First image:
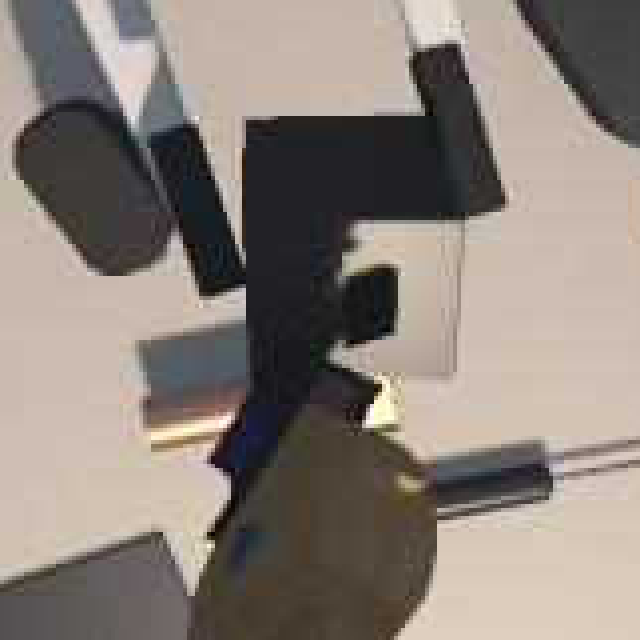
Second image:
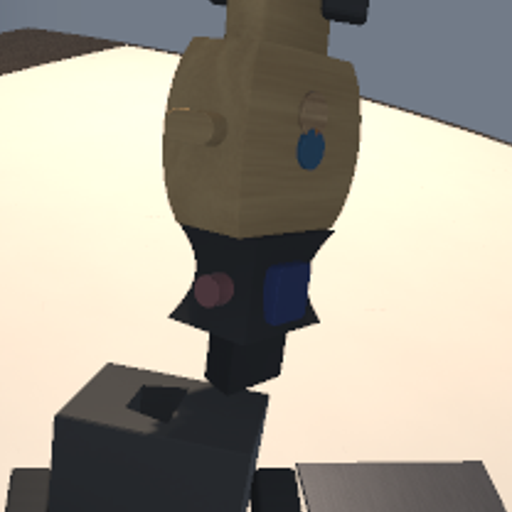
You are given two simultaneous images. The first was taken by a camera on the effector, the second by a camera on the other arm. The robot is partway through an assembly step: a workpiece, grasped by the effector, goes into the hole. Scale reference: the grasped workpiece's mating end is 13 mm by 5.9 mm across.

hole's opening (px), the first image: [370, 301]
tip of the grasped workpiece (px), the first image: [289, 380]
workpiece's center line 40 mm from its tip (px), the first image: [307, 612]
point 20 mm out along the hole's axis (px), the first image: [385, 400]
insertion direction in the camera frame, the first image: [0.01, -0.71, 0.71]
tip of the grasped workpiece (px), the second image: [238, 379]
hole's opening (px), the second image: [156, 400]
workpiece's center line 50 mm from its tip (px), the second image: [280, 26]
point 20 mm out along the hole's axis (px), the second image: [174, 256]
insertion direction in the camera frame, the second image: [-0.10, 0.92, 0.37]
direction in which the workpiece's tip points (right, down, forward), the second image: [-0.07, 0.92, 0.40]
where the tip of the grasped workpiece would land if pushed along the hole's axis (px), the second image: [236, 389]
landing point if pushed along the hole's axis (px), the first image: [289, 373]
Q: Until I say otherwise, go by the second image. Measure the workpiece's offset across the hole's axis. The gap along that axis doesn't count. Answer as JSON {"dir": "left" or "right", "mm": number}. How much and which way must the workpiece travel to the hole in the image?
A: {"dir": "left", "mm": 10.9}
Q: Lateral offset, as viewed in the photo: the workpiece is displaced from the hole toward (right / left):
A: Right
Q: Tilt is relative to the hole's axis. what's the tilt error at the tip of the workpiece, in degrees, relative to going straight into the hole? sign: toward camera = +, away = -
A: -2°
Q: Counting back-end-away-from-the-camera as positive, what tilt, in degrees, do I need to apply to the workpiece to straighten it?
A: 2 degrees
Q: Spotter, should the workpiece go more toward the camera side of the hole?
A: Yes
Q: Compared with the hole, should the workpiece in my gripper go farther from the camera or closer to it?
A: It should go closer to the camera.
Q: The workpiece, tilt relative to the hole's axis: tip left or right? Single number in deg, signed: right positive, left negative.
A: 1
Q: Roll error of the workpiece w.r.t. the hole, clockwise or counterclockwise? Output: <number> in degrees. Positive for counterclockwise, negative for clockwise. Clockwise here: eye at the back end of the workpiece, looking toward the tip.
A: -30
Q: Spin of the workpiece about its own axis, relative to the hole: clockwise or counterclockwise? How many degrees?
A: clockwise, 30 degrees
